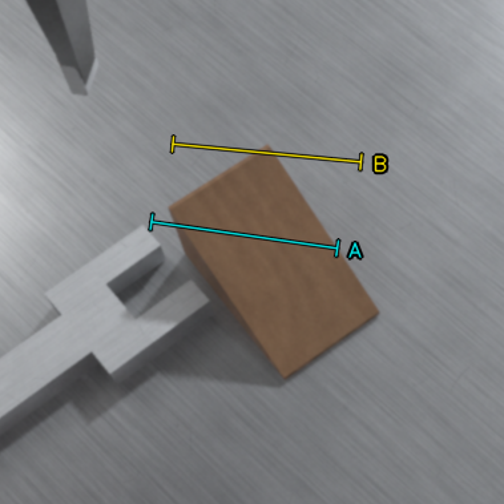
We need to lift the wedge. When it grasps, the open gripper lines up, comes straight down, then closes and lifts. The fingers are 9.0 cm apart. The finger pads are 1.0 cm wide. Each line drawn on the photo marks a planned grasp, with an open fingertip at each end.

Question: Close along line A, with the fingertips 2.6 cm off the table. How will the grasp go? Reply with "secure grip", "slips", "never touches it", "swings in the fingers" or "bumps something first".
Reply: slips
